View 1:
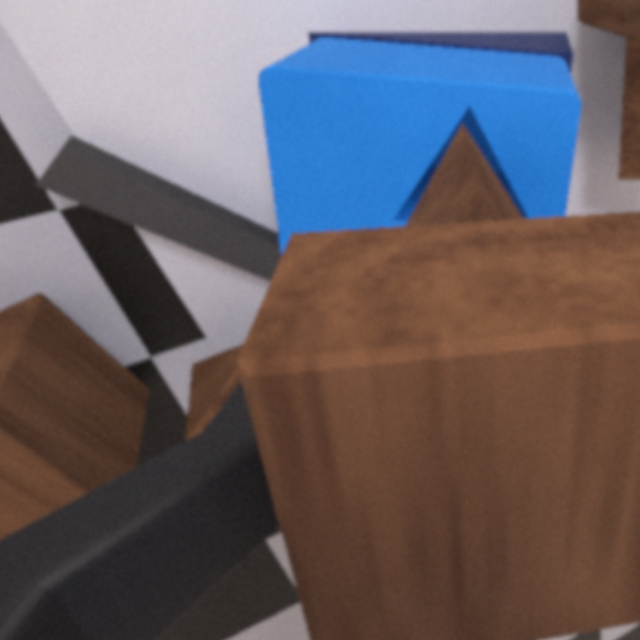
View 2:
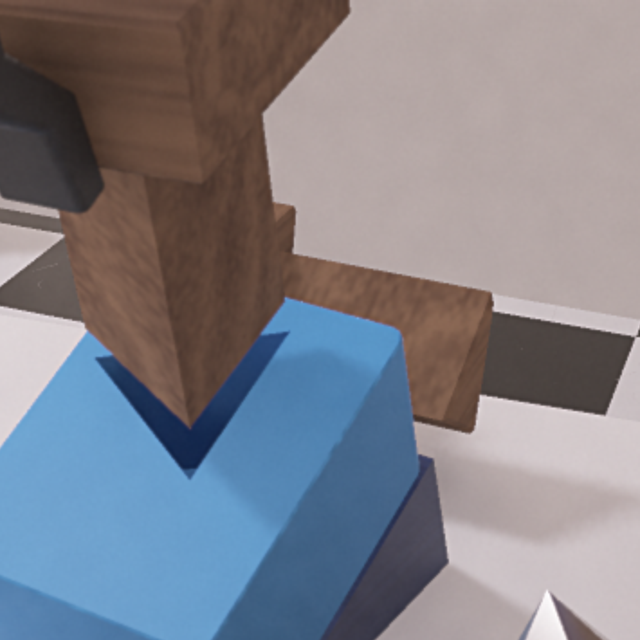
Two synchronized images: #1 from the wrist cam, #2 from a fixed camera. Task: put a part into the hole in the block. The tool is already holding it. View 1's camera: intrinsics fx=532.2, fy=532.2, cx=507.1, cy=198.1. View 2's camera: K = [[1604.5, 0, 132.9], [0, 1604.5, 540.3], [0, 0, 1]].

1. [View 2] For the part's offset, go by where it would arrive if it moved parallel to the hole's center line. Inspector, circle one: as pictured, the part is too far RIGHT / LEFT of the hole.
Right

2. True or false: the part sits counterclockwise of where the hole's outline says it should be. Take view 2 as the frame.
True.

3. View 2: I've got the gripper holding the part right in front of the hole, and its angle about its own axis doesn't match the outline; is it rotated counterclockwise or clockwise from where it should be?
It's rotated 4° counterclockwise from where it should be.

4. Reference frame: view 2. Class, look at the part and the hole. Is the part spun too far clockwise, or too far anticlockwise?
anticlockwise

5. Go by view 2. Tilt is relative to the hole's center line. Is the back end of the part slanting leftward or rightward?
It slants rightward.

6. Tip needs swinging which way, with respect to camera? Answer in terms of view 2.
Away from the camera.

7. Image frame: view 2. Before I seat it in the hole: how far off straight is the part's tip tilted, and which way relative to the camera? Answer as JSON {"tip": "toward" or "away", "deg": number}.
{"tip": "toward", "deg": 9}
